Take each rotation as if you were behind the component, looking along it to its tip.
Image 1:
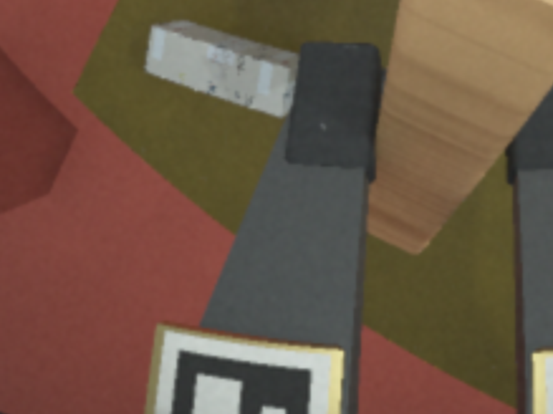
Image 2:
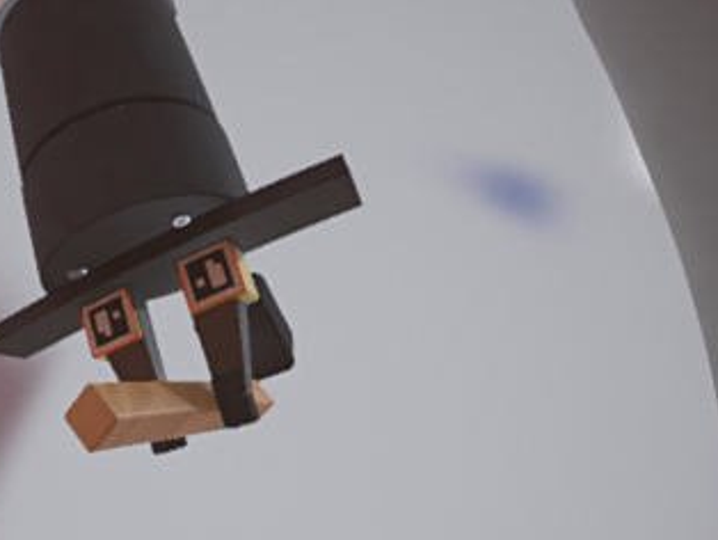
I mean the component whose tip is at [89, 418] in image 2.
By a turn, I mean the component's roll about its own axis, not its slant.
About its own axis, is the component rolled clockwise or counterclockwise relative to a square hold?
Clockwise
